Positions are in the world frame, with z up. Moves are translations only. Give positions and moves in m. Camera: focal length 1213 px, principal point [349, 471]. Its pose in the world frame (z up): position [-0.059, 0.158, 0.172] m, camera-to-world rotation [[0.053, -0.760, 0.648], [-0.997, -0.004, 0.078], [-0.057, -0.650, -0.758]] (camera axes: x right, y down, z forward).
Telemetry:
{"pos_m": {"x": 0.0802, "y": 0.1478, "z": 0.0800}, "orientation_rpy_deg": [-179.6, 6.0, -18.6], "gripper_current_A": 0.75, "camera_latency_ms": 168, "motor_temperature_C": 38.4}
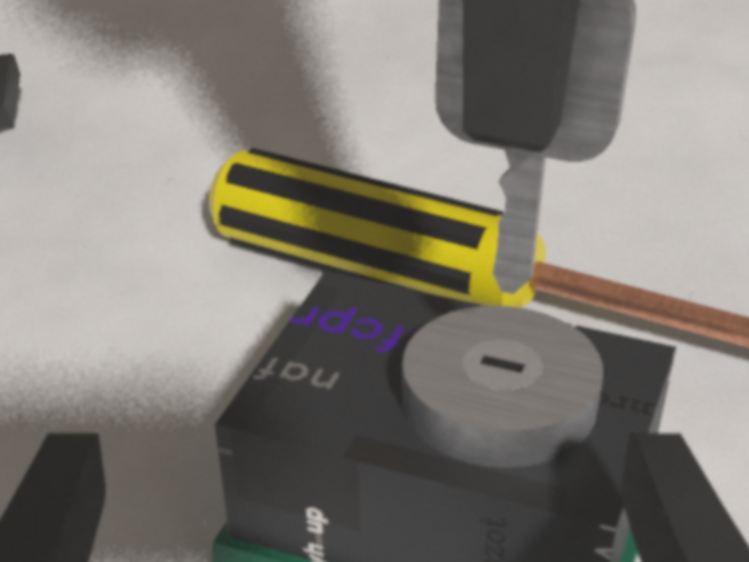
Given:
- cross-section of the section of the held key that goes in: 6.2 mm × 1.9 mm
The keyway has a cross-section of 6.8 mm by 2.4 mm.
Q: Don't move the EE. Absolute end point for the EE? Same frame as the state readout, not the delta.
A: {"x": 0.0802, "y": 0.1478, "z": 0.0800}
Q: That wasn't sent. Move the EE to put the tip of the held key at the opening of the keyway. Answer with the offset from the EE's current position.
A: {"x": -0.0016, "y": 0.0005, "z": -0.0137}
